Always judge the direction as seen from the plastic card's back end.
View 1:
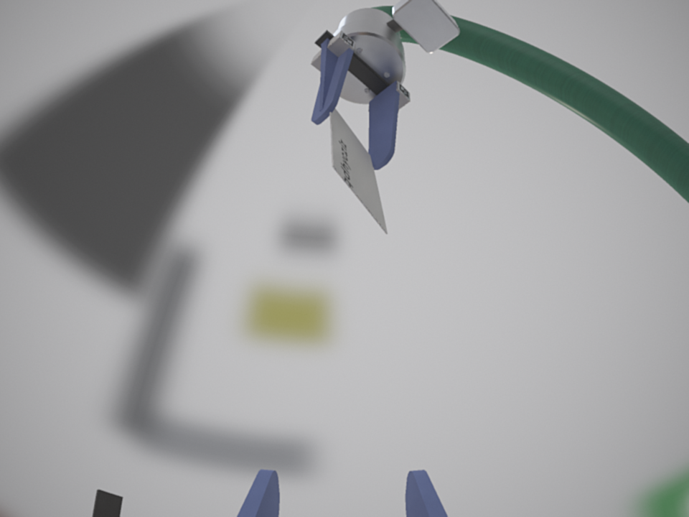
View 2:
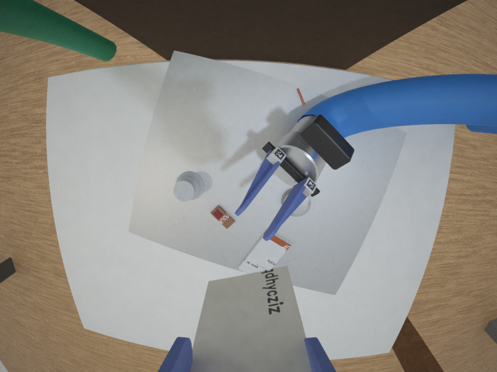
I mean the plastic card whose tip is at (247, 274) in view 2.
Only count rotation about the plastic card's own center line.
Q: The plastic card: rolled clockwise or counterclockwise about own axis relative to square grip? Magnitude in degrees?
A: counterclockwise, 14°
